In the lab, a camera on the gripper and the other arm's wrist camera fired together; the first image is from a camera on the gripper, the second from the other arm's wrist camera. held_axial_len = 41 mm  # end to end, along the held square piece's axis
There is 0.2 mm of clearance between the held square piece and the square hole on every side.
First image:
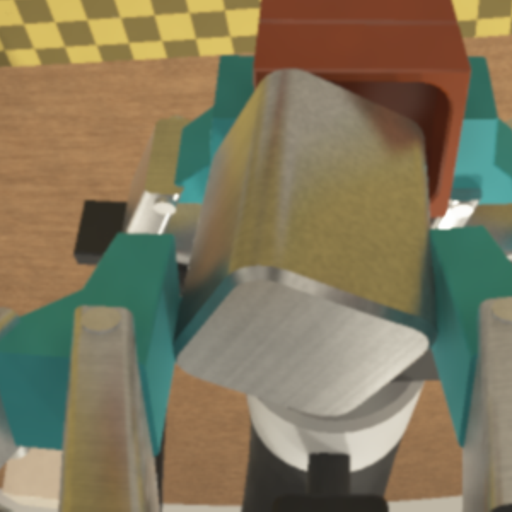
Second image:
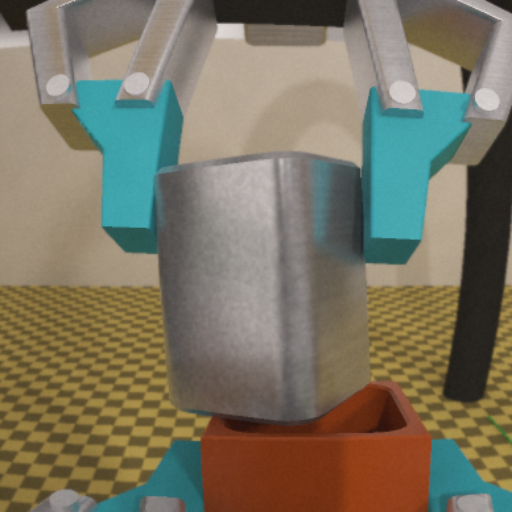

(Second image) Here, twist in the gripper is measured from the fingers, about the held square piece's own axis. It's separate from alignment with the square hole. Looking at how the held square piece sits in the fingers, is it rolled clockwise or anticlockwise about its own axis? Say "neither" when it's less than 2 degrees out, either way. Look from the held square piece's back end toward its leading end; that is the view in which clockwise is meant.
clockwise

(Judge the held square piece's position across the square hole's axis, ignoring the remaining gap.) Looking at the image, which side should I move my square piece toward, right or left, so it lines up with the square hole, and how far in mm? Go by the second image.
Right, 7 mm

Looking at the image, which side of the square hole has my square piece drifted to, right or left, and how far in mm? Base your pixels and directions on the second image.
Left, 7 mm

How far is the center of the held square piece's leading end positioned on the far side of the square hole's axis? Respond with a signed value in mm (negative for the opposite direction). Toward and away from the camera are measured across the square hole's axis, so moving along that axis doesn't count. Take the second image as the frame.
1

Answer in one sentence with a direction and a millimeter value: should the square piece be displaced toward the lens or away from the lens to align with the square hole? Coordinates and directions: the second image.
It should be displaced 1 mm toward the lens.

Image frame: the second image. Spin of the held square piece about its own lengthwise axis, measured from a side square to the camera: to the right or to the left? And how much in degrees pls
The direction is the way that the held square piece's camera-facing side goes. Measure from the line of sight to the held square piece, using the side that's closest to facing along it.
left, 31 degrees

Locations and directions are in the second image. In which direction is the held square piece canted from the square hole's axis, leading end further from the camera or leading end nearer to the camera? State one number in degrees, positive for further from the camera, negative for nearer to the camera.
0

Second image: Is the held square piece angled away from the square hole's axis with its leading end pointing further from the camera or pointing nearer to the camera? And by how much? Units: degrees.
0 degrees

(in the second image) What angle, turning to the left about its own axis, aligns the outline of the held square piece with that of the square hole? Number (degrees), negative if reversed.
-27

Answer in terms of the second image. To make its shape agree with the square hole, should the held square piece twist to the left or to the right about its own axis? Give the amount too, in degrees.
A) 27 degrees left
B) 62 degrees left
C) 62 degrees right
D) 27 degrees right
D
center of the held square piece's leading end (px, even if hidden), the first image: [315, 149]
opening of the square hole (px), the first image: [358, 151]
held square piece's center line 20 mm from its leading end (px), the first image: [308, 239]
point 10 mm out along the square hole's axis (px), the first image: [360, 193]
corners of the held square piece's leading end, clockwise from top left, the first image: [280, 62], [426, 128], [345, 223], [212, 168]
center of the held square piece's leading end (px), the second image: [273, 397]
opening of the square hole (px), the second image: [314, 405]
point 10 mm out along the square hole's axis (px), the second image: [314, 349]
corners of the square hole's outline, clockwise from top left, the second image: [239, 384], [386, 383], [412, 430], [219, 431]
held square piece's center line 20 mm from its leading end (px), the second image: [266, 285]
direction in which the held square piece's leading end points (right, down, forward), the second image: [0.05, 1.00, 0.05]
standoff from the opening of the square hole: 1 mm
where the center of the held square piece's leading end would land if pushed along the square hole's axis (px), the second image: [273, 403]
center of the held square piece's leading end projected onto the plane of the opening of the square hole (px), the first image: [315, 145]

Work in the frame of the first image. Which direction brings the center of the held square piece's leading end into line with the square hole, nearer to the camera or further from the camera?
further

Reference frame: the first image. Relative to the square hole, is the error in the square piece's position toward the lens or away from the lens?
Toward the lens

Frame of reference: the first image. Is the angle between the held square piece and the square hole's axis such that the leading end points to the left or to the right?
right

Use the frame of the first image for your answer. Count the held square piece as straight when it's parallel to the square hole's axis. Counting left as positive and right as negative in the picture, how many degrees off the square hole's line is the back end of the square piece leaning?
3°
